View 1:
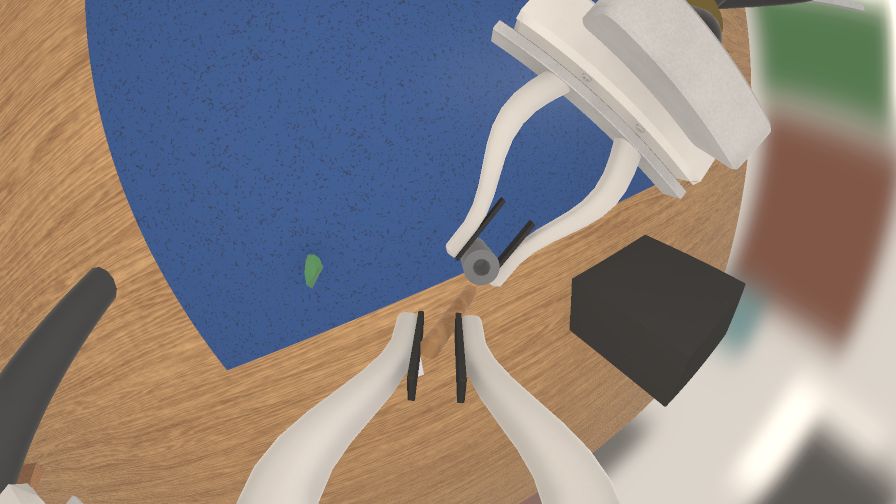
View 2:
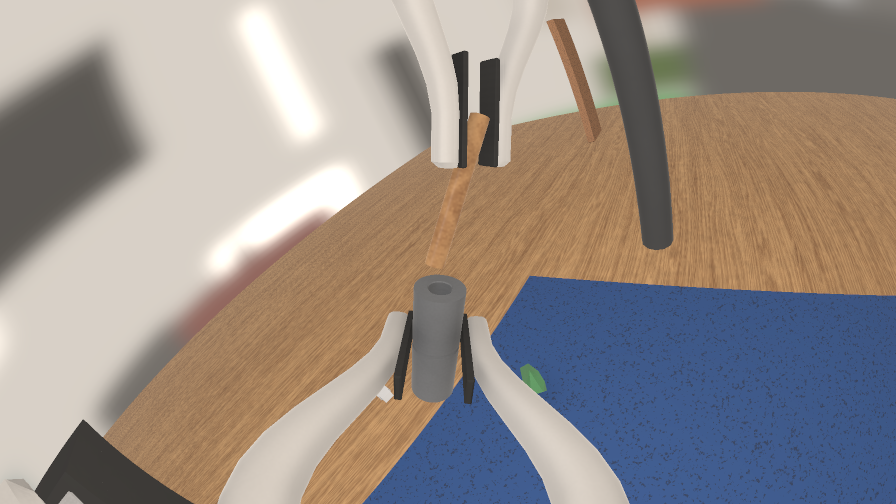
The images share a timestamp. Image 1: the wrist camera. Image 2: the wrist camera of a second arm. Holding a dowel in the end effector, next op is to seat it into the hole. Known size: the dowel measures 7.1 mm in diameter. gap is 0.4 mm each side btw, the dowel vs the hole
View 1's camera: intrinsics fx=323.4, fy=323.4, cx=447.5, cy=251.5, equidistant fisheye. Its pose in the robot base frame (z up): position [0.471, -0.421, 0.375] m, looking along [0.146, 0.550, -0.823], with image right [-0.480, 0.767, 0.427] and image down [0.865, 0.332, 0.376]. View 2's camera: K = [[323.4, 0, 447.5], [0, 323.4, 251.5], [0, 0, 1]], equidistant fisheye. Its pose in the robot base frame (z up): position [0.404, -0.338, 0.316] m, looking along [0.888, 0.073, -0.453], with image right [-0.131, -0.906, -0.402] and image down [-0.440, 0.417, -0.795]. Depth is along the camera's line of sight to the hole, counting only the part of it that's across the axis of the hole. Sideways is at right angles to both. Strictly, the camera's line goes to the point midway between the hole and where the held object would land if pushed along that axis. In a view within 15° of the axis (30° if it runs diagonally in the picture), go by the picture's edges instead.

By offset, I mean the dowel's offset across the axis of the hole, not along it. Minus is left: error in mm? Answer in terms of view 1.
-9.0 mm

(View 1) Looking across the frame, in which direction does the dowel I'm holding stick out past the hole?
To the left.

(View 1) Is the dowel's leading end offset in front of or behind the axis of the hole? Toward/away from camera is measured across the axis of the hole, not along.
behind

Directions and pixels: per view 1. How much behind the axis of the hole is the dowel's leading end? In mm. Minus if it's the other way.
8.8

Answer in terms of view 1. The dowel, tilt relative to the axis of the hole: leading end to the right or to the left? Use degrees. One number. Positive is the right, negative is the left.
18.3

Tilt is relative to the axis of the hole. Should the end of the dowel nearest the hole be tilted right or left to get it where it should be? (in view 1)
left
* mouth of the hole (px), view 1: [481, 267]
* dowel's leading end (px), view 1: [470, 292]
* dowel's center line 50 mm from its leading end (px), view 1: [433, 342]
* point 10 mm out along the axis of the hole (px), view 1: [484, 272]
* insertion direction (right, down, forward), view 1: [-0.01, -0.17, 0.99]
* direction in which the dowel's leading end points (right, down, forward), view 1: [0.30, -0.23, 0.93]
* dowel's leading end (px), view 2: [434, 265]
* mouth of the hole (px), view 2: [440, 287]
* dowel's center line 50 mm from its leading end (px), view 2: [476, 128]
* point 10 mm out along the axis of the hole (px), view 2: [442, 260]
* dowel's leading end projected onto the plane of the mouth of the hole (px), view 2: [434, 269]
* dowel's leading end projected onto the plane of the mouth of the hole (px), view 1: [469, 291]

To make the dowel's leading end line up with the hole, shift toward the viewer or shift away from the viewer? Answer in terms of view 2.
toward

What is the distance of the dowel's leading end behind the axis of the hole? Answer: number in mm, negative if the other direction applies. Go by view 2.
12.3
